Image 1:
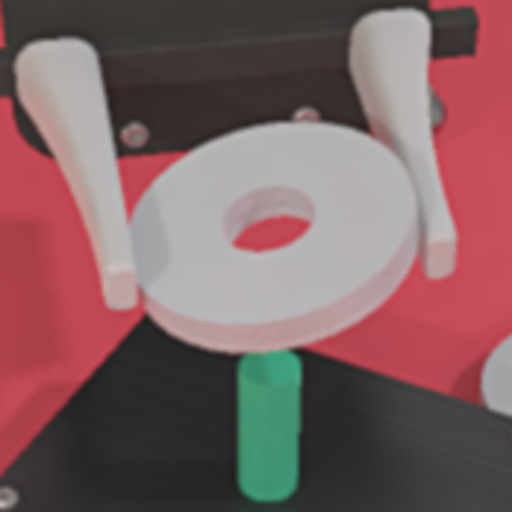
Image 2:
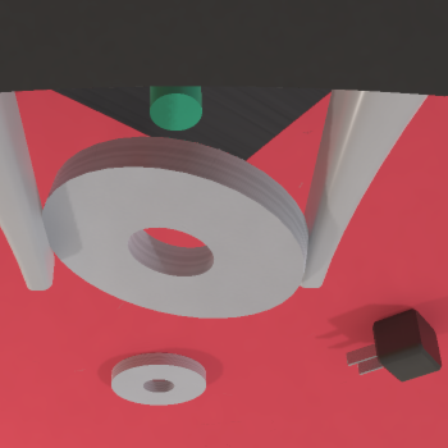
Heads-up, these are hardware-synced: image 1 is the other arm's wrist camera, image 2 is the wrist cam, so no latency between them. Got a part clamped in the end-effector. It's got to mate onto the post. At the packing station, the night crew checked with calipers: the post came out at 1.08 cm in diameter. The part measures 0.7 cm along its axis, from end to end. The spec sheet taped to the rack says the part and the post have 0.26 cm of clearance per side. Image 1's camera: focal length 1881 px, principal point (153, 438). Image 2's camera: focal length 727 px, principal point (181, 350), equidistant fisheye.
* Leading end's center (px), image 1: (275, 248)
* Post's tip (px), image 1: (269, 366)
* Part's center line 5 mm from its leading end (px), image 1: (269, 226)
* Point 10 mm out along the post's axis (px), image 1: (270, 322)
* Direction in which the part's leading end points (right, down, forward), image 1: [0.23, 0.65, 0.72]
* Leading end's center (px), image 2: (178, 223)
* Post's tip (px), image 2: (176, 112)
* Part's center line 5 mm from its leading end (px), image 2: (172, 245)
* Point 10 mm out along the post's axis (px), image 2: (176, 146)
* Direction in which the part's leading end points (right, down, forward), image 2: [0.20, -0.89, 0.40]
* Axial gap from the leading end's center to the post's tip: 28 mm
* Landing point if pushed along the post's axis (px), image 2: (176, 119)
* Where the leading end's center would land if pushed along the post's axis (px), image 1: (272, 373)
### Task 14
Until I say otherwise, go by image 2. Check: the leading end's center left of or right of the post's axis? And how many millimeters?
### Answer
0 mm
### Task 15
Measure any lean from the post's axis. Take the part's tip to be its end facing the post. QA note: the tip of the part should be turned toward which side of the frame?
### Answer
Left
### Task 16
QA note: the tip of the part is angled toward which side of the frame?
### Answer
Right
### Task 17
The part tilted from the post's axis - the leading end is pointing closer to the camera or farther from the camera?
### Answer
Closer
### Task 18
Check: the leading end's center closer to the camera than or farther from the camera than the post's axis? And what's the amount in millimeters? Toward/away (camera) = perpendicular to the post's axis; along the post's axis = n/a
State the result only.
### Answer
2 mm farther
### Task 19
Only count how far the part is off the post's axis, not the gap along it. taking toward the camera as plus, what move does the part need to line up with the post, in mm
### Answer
+2 mm
